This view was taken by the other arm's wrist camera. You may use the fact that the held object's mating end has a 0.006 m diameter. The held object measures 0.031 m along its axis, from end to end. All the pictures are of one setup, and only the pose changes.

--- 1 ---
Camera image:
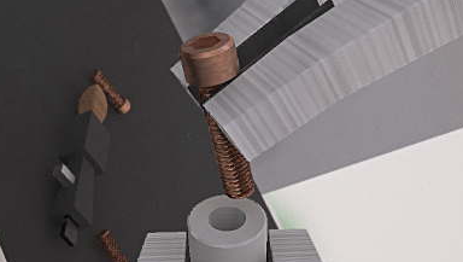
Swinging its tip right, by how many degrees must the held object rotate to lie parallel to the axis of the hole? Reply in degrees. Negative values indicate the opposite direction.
-10
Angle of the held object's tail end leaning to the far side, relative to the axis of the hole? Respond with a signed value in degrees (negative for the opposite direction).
1
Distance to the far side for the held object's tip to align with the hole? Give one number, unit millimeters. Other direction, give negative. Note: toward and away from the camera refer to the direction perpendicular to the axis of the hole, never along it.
-3.3
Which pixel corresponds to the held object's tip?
(239, 190)
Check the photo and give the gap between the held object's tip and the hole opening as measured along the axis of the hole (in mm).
4.1 mm

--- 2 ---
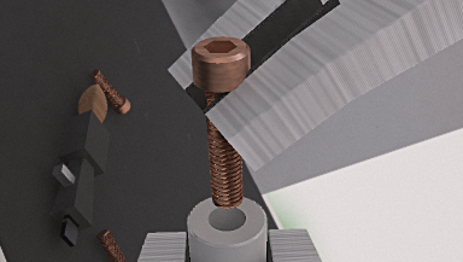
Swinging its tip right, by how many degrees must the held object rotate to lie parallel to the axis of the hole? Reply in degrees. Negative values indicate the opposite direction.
-1
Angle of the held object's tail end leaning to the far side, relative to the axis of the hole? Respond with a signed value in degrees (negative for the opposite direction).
0
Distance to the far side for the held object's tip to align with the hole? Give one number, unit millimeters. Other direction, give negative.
-0.1
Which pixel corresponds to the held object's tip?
(227, 199)
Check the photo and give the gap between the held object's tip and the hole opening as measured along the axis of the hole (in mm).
4.4 mm

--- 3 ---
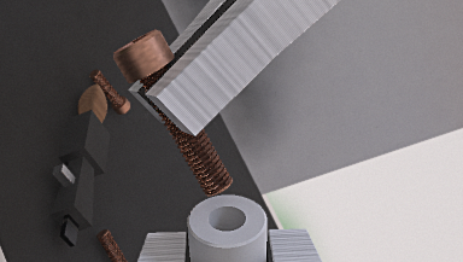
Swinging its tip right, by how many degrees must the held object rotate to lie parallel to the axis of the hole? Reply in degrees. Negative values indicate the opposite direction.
-26
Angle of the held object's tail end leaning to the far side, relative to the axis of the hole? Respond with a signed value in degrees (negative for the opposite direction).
15
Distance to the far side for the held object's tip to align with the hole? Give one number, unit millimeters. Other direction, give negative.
-1.6
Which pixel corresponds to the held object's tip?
(219, 187)
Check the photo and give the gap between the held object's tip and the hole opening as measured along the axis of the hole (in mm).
6.2 mm

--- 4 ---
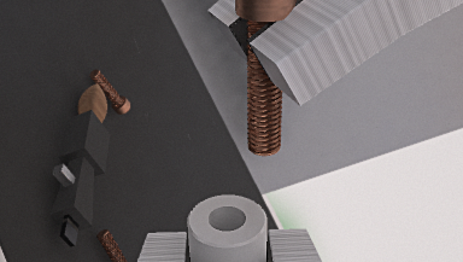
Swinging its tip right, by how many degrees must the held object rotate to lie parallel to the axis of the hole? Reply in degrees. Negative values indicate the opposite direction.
0
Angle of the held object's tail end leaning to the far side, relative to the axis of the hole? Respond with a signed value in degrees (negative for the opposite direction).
0
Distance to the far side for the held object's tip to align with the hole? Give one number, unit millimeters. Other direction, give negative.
-1.2
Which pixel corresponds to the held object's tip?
(264, 147)
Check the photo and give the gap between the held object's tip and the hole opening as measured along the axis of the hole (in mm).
15.3 mm

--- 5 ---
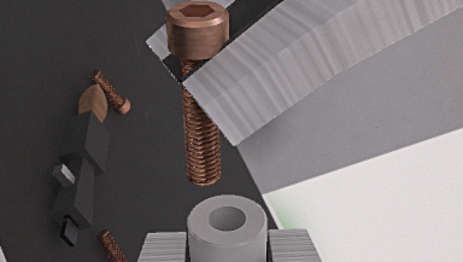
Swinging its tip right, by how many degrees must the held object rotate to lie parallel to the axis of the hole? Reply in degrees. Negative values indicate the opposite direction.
1
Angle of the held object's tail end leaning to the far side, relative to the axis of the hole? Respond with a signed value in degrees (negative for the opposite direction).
-2
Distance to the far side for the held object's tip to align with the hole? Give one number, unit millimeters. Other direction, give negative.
1.6
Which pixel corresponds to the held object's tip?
(203, 176)
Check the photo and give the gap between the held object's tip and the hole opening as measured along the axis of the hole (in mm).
11.4 mm

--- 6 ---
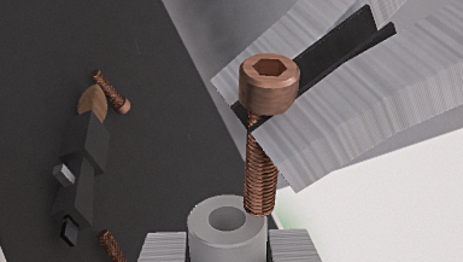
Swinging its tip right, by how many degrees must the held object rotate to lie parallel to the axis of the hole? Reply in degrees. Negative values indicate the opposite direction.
3
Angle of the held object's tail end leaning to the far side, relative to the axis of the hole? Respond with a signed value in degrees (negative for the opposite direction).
-8
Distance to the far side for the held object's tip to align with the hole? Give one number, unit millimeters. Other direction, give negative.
0.3
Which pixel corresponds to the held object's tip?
(258, 205)
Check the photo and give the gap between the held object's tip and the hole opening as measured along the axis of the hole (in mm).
3.2 mm

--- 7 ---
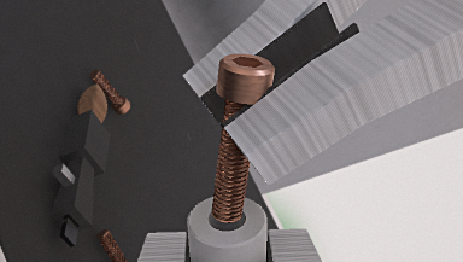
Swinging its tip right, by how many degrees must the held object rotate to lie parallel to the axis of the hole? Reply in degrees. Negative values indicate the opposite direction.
8
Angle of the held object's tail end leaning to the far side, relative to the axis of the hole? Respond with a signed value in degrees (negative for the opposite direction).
6
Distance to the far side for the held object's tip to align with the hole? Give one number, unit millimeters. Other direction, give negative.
-0.3
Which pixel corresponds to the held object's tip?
(226, 214)
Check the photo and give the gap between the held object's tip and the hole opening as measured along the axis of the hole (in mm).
0.6 mm

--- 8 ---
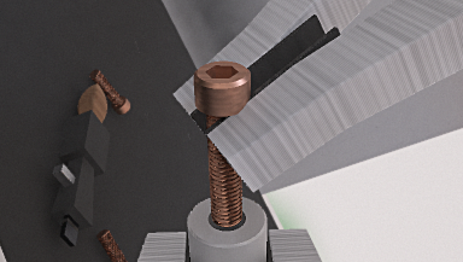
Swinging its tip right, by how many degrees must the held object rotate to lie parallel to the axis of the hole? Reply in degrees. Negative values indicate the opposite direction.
0
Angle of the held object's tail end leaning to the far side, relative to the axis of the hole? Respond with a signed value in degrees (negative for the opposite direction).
0
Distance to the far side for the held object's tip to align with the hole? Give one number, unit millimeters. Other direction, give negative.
0.0
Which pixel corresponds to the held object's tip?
(226, 217)
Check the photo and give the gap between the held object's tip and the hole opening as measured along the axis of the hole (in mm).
0.2 mm
